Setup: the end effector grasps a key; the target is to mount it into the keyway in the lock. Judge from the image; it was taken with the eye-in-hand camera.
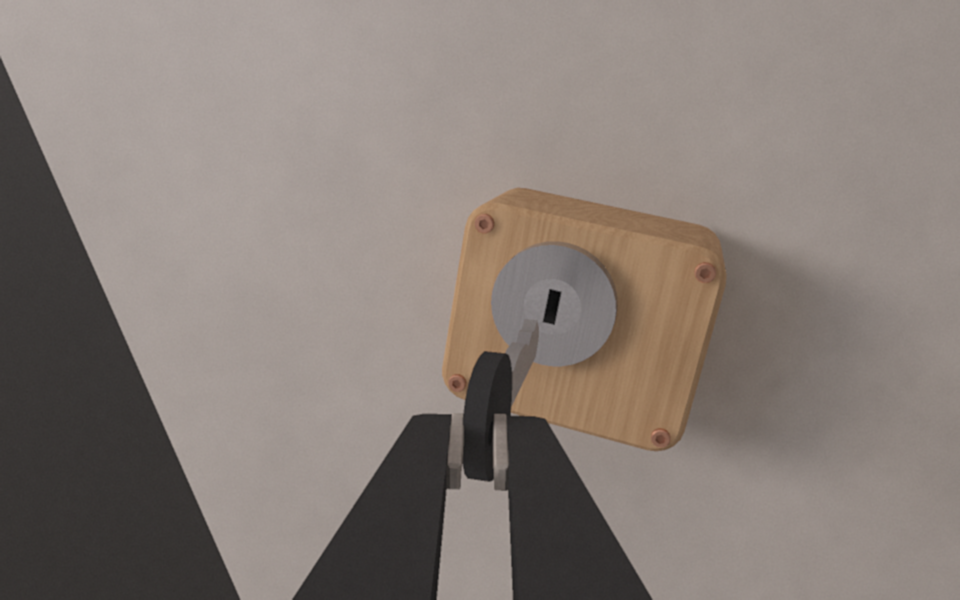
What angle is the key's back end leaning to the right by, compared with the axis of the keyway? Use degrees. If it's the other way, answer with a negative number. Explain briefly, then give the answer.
Tip at [532, 333]
50 mm back along its center line: [475, 439]
If it were straight, that would be at [470, 428]
The difference has a component of 5.5 px to the right
At about 6.15 px/mm, that's 5.5 / 6.15 = 0.9 mm
Its back end leans asin(0.9 / 50) = 1° that way, so its tip points to the left
So: +1

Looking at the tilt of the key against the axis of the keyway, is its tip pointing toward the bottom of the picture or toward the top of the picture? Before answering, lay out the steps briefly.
Tip at [532, 333]
50 mm back along its center line: [475, 439]
If it were straight, that would be at [470, 428]
The difference has a component of 10.3 px toward the bottom of the picture
At about 5.81 px/mm, that's 10.3 / 5.81 = 1.8 mm
Its back end leans asin(1.8 / 50) = 2° that way, so its tip points toward the top of the picture
So: Up

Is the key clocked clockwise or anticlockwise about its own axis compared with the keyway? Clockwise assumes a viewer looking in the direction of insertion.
Anticlockwise
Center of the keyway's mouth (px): [552, 307]
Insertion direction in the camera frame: [0.26, -0.26, 0.93]
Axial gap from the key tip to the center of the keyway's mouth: 23.7 mm
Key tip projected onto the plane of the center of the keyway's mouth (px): [551, 304]
